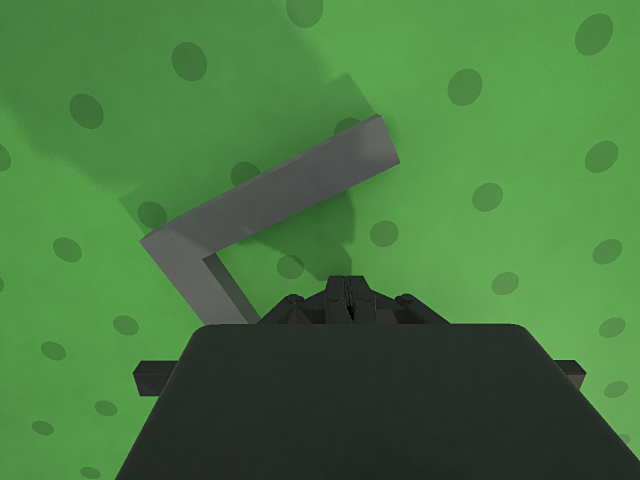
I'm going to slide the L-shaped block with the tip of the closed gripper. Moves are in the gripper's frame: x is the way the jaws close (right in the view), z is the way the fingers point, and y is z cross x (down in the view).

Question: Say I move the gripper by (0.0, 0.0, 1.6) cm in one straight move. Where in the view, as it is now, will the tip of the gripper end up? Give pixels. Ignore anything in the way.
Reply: (343, 269)

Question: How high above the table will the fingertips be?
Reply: -1.1 cm

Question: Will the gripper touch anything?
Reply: Yes.

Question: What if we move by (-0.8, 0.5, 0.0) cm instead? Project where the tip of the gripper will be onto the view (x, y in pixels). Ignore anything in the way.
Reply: (328, 296)

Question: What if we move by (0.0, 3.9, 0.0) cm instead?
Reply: (344, 355)

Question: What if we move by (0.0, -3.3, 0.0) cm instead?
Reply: (347, 216)
